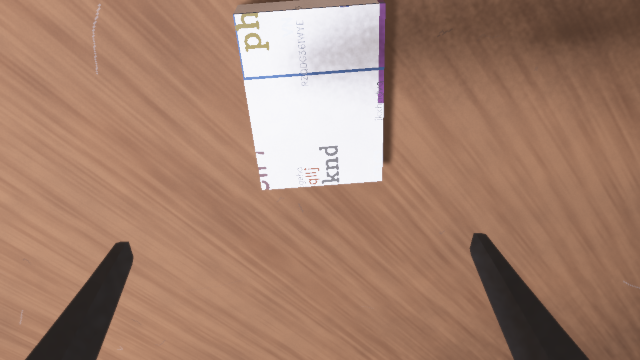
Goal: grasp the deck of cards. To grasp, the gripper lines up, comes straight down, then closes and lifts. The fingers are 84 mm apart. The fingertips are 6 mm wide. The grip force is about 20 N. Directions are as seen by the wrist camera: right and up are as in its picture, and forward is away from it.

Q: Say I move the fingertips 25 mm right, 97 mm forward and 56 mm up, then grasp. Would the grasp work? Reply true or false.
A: false

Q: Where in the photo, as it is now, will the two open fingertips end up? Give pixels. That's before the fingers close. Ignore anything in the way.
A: (275, 95) and (454, 93)

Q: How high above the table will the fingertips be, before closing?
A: 8 mm

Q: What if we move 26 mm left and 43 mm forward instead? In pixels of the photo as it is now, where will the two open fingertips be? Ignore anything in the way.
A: (107, 229) and (354, 223)

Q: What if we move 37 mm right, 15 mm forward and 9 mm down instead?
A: (287, 273) and (582, 265)

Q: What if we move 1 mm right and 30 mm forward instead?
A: (174, 234) and (441, 227)

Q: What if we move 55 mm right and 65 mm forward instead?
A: (342, 223) and (552, 218)
